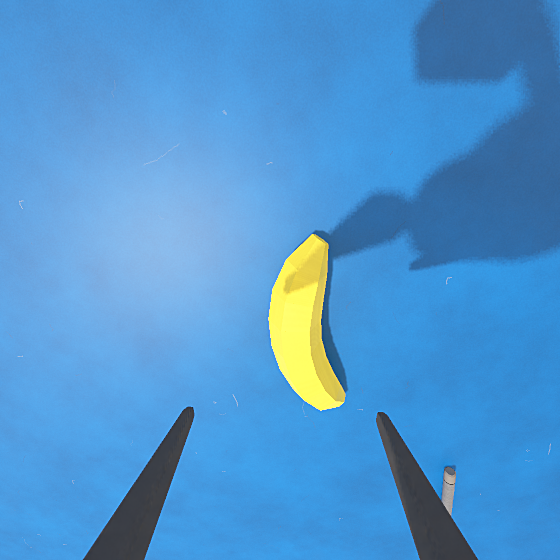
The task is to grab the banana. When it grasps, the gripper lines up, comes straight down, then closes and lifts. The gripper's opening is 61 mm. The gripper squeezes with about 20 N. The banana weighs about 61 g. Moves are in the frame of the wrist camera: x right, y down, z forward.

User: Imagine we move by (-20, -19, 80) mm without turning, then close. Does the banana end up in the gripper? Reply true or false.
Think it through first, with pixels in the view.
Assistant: Open fingertips: (203, 319) and (299, 321)
Their height above the table: 9 mm
Way in: a finger hits the banana at (301, 341).
Answer: false
